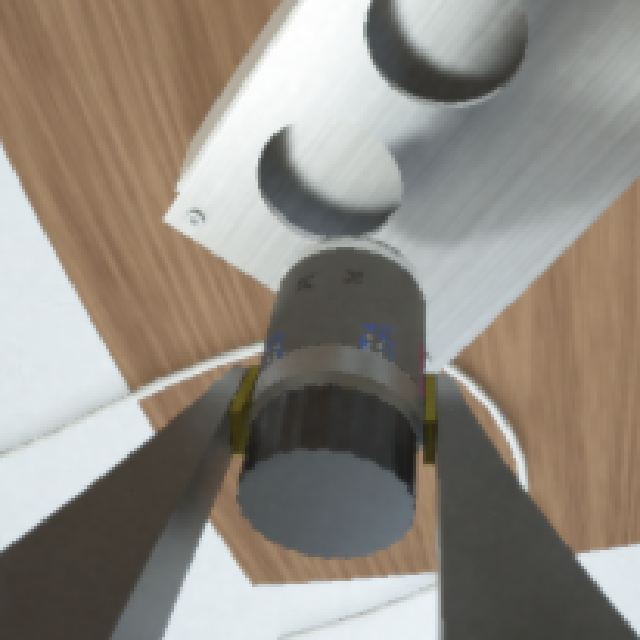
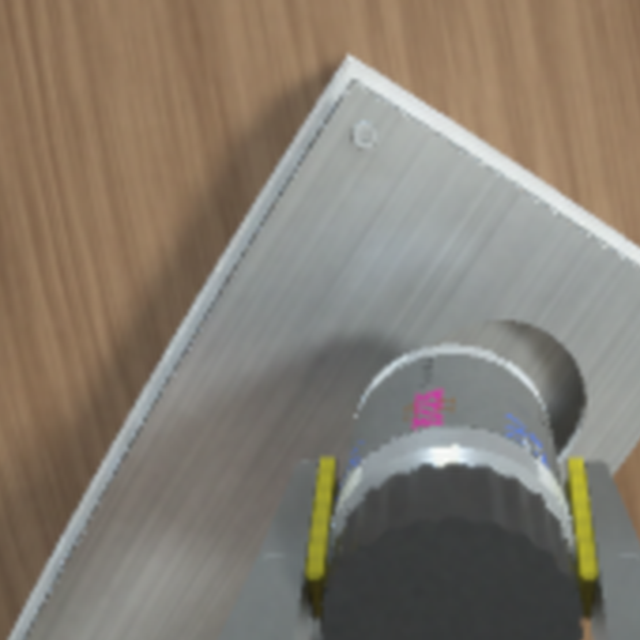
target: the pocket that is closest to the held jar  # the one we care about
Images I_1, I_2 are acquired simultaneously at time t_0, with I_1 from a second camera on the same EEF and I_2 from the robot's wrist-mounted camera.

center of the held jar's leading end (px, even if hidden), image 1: (353, 289)
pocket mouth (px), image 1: (328, 183)
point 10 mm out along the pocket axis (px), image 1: (317, 210)
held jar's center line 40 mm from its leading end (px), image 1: (331, 460)
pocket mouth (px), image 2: (495, 408)
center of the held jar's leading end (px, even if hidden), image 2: (451, 432)
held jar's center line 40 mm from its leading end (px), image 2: (451, 585)
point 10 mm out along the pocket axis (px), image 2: (504, 433)
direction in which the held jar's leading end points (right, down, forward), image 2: [0.00, -0.33, 0.94]
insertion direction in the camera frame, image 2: [-0.10, -0.34, 0.94]
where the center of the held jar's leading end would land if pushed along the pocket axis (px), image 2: (436, 371)
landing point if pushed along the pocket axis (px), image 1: (375, 215)
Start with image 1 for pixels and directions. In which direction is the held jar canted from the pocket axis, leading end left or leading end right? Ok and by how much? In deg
left, 5.6 degrees
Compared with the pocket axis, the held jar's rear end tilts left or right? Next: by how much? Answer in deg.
right, 5.6 degrees
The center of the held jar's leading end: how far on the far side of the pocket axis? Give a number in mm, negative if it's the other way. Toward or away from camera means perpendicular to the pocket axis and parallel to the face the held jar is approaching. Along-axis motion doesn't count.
3.5
